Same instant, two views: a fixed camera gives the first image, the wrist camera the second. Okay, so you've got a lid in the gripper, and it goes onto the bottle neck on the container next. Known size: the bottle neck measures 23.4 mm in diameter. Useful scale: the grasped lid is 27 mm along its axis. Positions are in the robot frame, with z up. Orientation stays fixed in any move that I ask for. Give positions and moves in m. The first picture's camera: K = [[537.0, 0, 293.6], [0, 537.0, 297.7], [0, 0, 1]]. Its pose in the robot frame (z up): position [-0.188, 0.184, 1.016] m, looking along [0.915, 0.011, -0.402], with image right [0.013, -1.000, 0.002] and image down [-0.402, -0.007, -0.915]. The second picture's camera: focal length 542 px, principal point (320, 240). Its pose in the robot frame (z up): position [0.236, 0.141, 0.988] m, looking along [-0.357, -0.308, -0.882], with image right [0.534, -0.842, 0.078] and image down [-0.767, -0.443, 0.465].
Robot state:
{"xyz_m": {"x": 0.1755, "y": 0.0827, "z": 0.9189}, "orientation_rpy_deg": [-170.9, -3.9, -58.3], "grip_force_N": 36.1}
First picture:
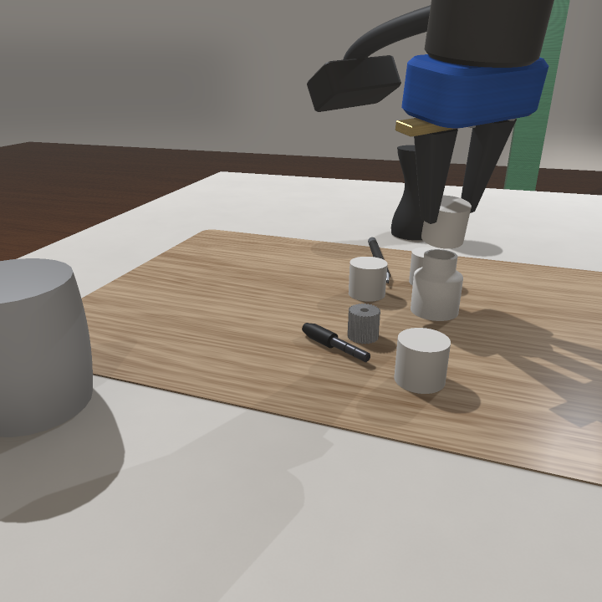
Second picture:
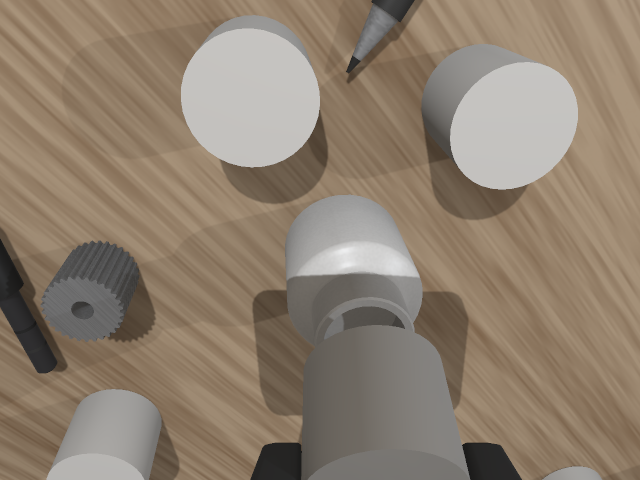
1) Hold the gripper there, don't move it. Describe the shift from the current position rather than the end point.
{"x": 0.0000, "y": 0.0000, "z": 0.0000}
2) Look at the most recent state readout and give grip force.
36.1 N
